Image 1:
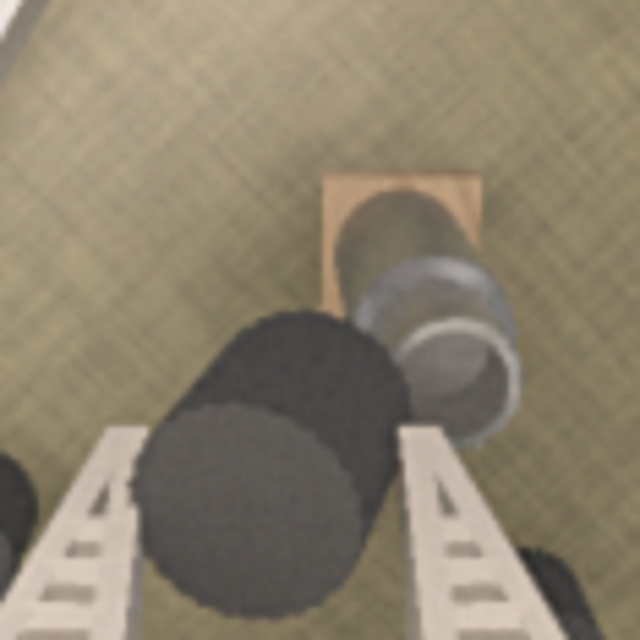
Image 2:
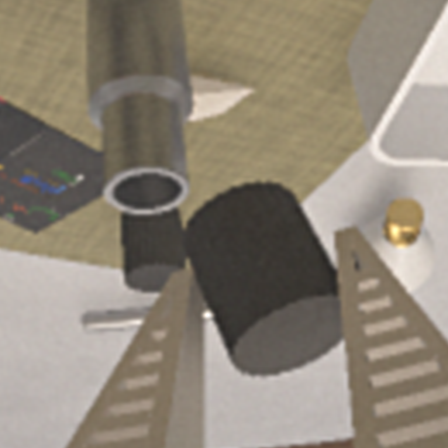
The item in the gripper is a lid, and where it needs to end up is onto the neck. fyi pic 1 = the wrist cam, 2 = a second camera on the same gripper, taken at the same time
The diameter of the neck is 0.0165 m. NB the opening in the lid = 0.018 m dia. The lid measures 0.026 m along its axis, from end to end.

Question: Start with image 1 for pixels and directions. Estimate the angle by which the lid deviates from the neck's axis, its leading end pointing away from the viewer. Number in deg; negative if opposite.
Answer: 0
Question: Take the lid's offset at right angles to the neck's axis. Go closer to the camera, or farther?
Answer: Farther.
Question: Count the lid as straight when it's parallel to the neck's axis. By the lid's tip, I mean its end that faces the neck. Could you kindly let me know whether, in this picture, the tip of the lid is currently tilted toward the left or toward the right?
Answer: The tip is tilted toward the right.
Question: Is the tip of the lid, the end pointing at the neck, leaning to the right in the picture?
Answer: Yes
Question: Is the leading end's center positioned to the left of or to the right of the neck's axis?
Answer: left
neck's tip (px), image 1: [452, 386]
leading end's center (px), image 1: [310, 407]
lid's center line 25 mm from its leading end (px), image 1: [244, 513]
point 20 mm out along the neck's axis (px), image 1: [476, 448]
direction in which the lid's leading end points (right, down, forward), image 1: [0.26, -0.27, 0.93]
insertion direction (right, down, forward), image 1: [0.00, -0.21, 0.98]
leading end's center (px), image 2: [240, 224]
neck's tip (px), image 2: [147, 192]
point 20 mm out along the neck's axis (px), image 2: [154, 286]
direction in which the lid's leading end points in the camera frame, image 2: [-0.35, -0.59, 0.73]
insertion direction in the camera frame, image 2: [-0.13, -0.74, 0.67]
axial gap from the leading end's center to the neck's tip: 11.2 mm
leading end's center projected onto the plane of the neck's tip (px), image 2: [233, 173]
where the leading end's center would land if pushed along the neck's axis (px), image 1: [307, 375]
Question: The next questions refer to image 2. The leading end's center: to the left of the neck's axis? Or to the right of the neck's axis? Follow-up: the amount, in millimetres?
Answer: right, 16.5 mm
